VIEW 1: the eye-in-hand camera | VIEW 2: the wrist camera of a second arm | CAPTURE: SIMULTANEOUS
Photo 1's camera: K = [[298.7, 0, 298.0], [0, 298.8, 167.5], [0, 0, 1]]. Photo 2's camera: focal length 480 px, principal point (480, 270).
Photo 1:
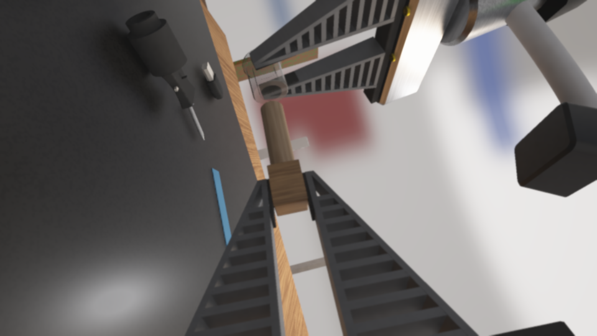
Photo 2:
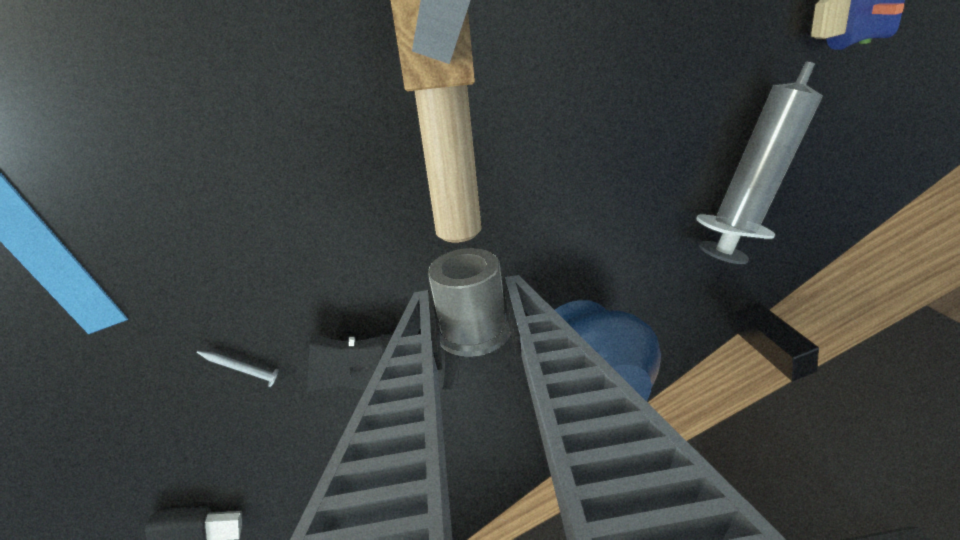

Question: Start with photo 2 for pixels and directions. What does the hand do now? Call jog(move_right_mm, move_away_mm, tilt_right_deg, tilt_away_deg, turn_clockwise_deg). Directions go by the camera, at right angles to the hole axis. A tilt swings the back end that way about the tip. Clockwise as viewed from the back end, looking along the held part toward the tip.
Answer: jog(-0.2, -1.9, -2, -4, 0)
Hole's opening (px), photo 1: (270, 93)
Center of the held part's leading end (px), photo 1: (271, 106)
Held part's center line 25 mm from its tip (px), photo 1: (279, 145)
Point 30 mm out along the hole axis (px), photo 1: (284, 138)
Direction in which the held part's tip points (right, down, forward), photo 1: [-0.20, -0.88, 0.43]
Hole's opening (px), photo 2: (463, 266)
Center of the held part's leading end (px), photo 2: (459, 234)
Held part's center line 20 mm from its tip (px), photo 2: (450, 161)
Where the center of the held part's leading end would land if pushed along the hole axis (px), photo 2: (463, 262)
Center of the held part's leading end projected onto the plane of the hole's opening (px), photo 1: (267, 93)
